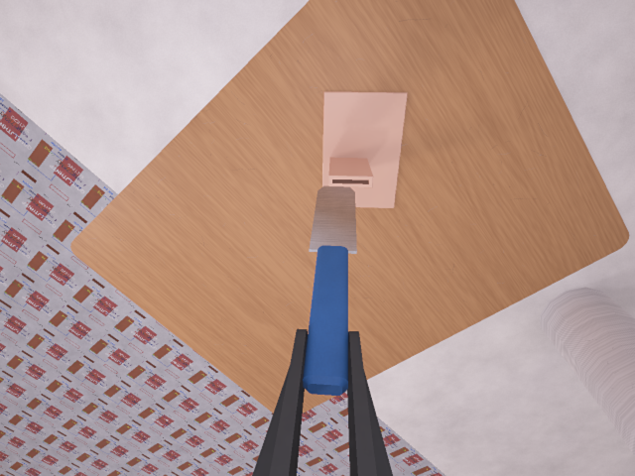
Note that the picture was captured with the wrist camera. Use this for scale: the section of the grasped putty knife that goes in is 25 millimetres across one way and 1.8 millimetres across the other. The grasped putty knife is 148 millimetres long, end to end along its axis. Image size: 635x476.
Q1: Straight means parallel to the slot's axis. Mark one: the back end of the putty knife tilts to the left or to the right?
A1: left
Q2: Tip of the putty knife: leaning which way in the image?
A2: Right
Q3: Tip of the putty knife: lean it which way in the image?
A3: Left
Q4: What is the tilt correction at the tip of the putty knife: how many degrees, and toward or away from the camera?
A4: 9.8° away from the camera
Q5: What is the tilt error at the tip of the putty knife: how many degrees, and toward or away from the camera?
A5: 9.8° toward the camera
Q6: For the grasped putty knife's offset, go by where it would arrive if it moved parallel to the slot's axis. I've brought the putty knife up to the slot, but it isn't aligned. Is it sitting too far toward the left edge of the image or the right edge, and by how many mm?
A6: The left edge, 10.2 mm
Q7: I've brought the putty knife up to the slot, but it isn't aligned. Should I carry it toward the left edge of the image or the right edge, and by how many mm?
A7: The right edge, 10.2 mm
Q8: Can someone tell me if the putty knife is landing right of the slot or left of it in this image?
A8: It's landing left of it.
